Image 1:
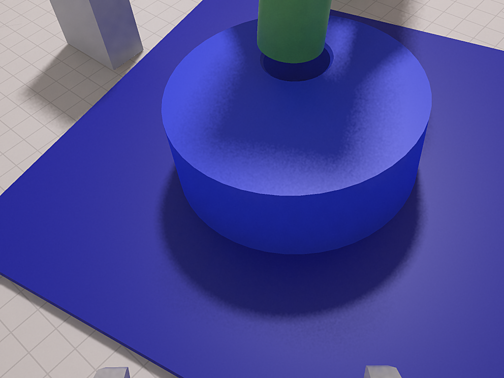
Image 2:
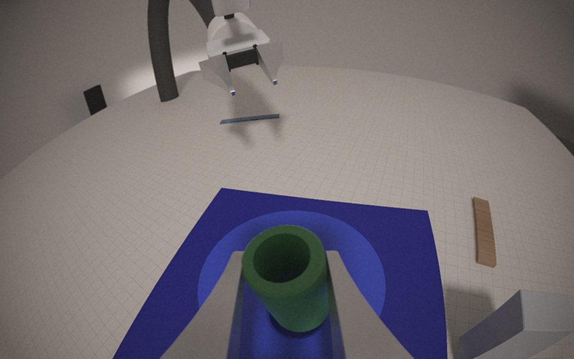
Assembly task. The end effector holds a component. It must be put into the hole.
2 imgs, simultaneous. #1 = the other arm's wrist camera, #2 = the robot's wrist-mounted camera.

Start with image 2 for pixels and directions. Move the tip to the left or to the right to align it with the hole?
Left
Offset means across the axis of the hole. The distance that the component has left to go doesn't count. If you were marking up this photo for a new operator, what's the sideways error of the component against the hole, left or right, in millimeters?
Right, 2.3 mm
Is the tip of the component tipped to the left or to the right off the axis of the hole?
Right
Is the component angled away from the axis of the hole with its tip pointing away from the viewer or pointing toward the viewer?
Away
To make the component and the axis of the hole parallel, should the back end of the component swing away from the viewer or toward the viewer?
Away
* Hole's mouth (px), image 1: (296, 57)
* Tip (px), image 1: (290, 42)
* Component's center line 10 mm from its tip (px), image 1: (292, 21)
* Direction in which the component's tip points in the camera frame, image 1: [-0.04, 0.64, 0.76]
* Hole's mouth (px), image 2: (296, 310)
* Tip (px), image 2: (300, 304)
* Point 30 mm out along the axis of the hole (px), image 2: (293, 283)
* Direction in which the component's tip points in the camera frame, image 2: [0.18, 0.76, 0.63]
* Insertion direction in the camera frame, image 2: [0.07, 0.80, 0.59]
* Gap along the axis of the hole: 7.5 mm
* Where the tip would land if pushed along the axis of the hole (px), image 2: (301, 310)
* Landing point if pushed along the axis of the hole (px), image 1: (291, 57)
